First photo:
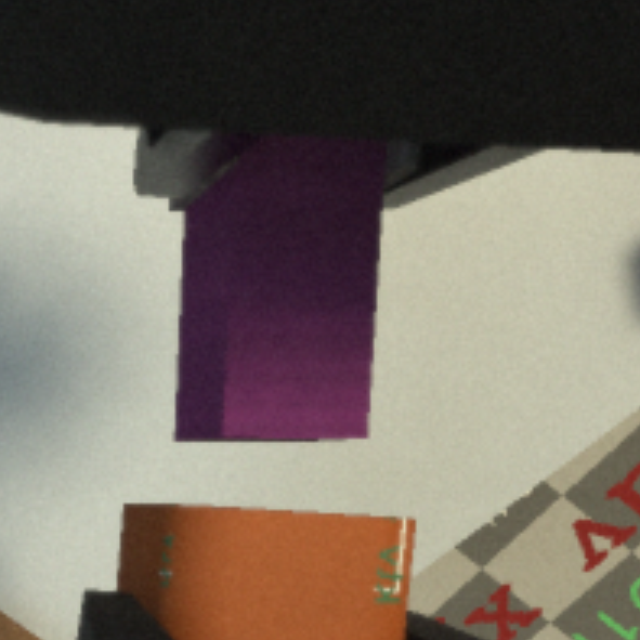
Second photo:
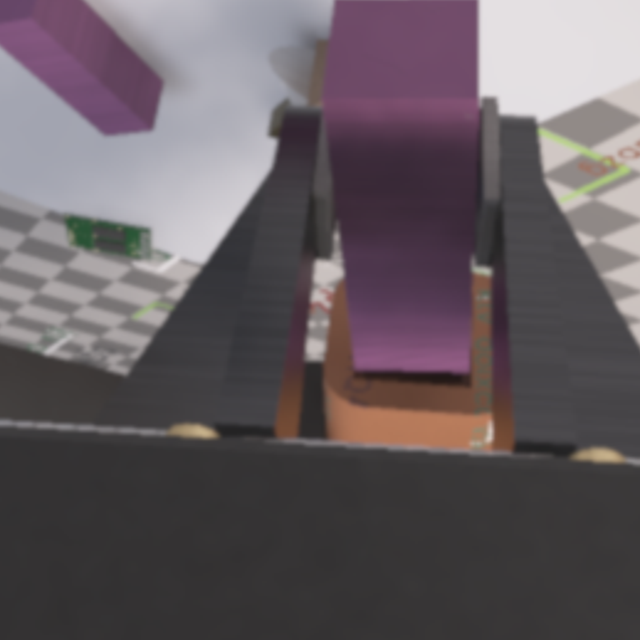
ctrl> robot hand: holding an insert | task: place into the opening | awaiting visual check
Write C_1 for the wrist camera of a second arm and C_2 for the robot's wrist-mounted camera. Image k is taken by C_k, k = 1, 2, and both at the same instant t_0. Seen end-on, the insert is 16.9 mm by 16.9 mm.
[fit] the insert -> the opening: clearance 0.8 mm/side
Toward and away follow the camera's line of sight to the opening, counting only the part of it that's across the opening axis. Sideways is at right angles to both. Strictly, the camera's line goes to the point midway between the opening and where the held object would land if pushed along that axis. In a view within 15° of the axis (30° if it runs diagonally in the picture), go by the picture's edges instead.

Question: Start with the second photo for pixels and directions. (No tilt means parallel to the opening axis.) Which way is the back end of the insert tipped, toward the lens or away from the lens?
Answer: Toward the lens
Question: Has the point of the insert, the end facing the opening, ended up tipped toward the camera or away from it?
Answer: Away from it
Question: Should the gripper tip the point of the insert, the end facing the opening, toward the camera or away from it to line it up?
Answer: Toward the camera
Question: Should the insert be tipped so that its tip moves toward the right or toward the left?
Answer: Its tip should move toward the left.
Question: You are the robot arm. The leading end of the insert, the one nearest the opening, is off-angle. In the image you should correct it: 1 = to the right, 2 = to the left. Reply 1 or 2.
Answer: 2
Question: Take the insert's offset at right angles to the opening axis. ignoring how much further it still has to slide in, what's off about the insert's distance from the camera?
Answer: it's too close
